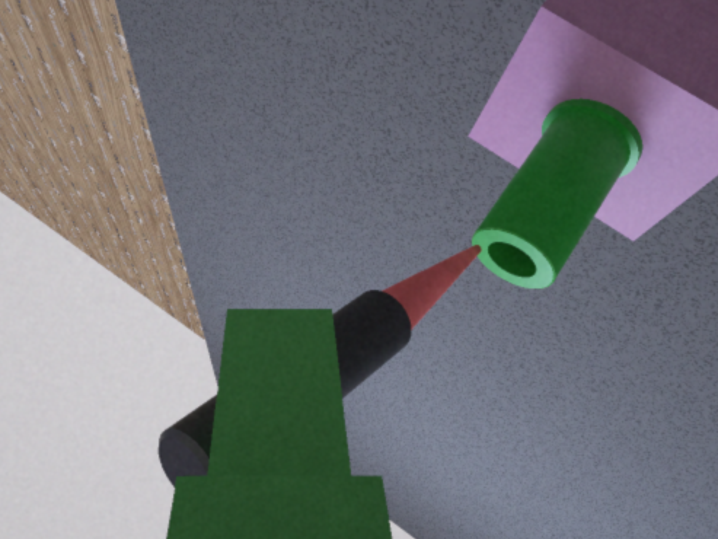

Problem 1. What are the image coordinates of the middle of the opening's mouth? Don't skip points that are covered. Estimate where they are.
(511, 259)
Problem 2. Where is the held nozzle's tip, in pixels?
(477, 248)
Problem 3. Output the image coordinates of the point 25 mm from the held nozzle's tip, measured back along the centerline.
(425, 288)
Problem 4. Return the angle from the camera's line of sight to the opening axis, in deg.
60
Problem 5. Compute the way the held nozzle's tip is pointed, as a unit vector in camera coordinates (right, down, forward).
[0.64, -0.37, 0.67]
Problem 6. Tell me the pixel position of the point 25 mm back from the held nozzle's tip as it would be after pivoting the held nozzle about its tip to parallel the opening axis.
(424, 326)
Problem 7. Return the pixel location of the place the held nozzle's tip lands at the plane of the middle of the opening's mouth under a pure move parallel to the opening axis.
(484, 239)
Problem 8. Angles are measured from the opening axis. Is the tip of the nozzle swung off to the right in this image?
Yes.
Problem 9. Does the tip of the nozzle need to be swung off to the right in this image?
No.
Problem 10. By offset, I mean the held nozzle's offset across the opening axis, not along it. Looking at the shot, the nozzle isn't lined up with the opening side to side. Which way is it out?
Left
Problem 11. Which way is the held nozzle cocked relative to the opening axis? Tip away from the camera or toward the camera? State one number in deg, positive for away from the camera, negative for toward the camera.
+27
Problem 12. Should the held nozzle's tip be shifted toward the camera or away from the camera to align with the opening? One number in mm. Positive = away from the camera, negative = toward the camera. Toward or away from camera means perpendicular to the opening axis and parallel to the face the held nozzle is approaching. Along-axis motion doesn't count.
+1.6
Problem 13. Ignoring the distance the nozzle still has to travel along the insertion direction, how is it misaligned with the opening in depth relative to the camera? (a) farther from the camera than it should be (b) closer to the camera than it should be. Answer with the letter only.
b
